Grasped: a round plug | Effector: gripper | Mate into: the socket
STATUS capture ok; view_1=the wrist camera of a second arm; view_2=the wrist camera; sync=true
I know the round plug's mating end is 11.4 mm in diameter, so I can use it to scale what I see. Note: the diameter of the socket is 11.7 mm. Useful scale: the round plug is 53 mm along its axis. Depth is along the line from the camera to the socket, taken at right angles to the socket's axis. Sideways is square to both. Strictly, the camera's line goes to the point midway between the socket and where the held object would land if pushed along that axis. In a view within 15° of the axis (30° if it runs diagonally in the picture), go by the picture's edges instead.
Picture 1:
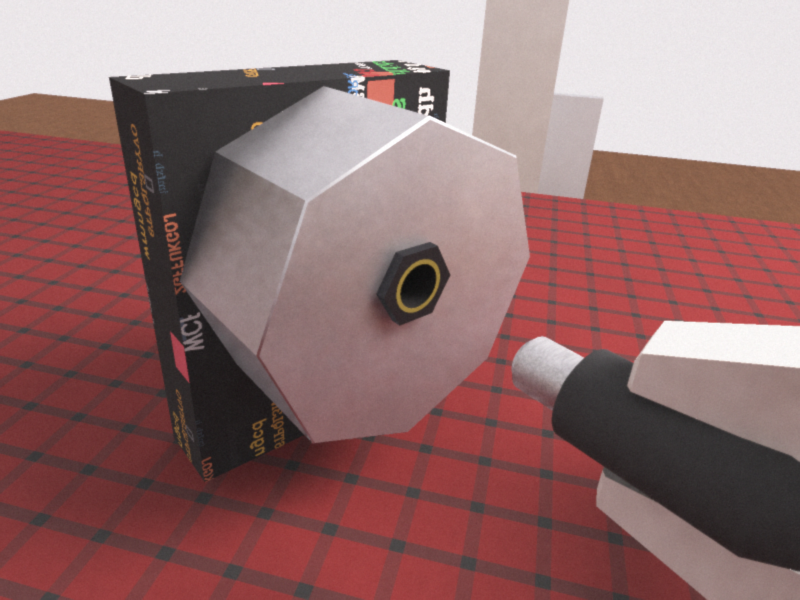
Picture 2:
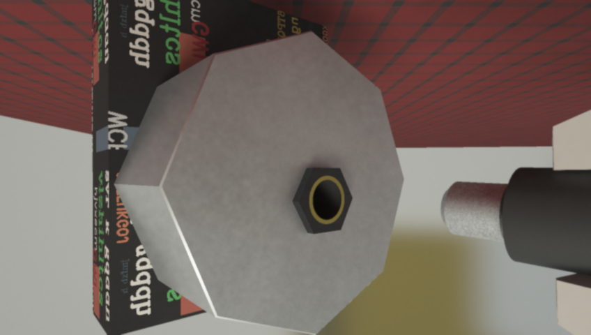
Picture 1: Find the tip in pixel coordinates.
(525,359)
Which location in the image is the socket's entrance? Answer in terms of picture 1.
(418,286)
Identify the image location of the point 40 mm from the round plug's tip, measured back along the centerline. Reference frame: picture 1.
(728,478)
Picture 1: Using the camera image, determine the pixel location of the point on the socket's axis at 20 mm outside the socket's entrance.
(478,321)
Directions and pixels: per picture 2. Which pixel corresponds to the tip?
(449,207)
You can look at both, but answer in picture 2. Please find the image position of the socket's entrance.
(327,199)
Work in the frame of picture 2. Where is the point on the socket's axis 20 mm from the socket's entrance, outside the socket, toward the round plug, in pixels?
(383,203)
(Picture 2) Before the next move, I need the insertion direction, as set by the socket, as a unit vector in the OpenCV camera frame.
[-0.63, 0.02, 0.78]
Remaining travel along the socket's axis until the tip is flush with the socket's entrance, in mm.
35.7 mm
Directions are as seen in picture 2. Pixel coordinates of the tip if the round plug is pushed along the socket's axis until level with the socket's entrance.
(335,199)
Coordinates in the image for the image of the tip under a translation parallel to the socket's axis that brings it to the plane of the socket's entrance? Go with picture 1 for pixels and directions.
(408,289)
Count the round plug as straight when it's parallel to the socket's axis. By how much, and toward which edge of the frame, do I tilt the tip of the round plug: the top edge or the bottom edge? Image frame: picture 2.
2° toward the bottom edge
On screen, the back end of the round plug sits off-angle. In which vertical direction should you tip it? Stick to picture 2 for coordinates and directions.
Up
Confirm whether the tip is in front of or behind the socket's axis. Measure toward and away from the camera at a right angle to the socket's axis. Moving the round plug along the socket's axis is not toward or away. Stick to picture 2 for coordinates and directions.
Behind
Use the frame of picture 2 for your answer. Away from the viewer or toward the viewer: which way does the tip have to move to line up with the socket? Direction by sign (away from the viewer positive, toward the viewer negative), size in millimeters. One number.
-3.1
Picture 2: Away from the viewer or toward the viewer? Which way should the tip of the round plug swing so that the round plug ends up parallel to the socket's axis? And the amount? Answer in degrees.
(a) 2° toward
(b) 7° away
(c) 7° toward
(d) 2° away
d
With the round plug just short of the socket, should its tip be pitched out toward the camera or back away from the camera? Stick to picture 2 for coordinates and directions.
Back away from the camera
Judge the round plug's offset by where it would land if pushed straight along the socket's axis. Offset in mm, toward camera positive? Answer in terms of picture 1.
2.5 mm
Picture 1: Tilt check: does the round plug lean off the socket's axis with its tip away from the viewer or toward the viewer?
Away
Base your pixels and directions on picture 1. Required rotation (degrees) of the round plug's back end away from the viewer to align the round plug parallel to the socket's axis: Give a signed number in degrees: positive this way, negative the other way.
3
